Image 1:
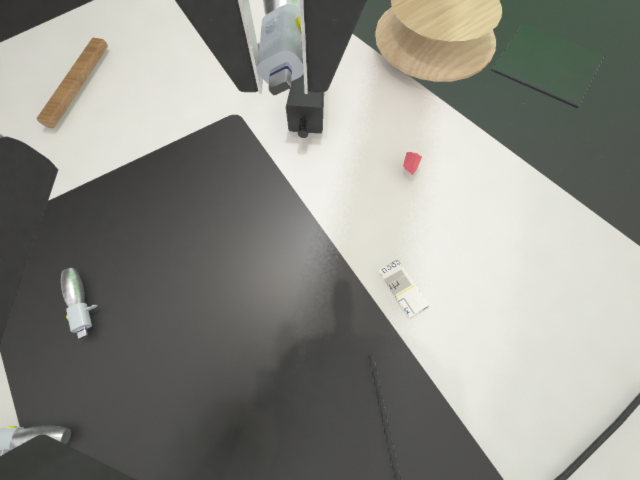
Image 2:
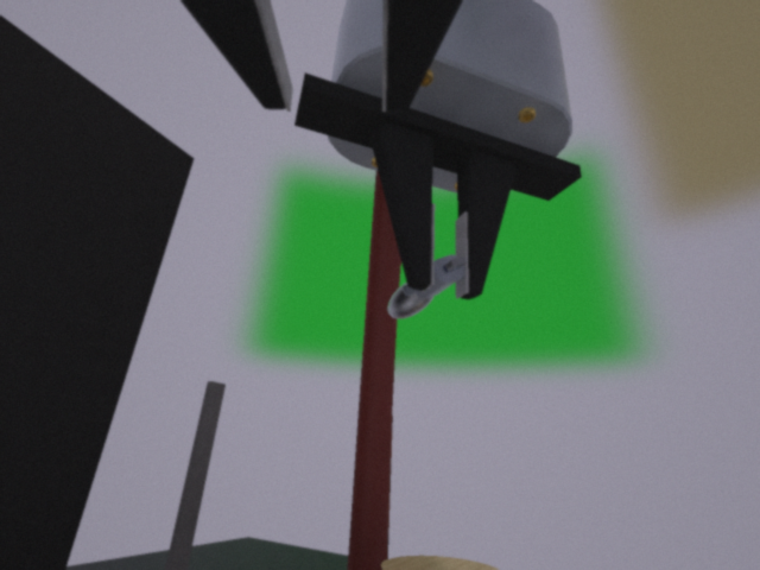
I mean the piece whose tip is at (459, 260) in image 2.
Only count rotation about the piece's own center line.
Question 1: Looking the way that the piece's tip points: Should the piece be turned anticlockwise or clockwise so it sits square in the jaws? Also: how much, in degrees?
29° anticlockwise
